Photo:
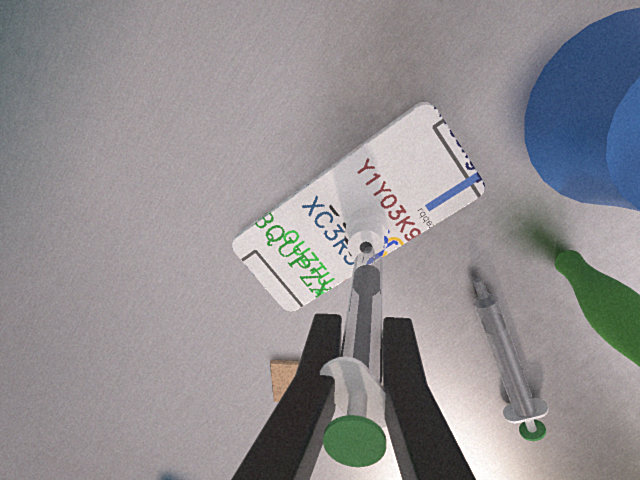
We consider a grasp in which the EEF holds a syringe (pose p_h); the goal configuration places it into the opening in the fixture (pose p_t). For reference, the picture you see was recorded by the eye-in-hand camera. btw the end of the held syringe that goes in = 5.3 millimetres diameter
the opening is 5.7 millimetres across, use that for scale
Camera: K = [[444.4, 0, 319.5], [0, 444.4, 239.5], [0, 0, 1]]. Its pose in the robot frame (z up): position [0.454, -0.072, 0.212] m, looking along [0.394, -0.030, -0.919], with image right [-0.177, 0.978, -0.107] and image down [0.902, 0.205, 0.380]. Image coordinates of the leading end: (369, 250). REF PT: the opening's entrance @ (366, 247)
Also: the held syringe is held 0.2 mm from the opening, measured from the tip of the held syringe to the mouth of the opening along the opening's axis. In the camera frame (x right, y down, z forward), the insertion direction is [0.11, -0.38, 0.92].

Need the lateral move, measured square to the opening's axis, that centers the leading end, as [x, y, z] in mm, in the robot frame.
[-1.1, -1.7, 0.0]
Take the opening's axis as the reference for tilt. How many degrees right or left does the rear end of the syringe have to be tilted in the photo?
2° right.
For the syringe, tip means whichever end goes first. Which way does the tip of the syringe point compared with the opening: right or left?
Right
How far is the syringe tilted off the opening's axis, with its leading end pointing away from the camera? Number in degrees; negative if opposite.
-1
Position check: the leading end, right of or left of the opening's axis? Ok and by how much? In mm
right, 1.5 mm
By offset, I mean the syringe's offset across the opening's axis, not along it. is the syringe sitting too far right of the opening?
yes
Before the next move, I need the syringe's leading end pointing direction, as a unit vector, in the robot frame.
[-0.02, 0.02, -1.00]
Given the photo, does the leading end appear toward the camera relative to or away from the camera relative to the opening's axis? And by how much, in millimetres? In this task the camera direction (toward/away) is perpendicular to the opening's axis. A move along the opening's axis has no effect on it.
away, 1.4 mm
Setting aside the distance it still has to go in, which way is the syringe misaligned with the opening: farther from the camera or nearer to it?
Farther
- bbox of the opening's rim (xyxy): [359, 241, 372, 253]
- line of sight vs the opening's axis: 23 deg
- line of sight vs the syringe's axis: 25 deg
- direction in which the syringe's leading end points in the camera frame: [0.13, -0.40, 0.91]
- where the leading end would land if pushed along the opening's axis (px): (369, 250)
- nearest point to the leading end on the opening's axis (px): (366, 247)
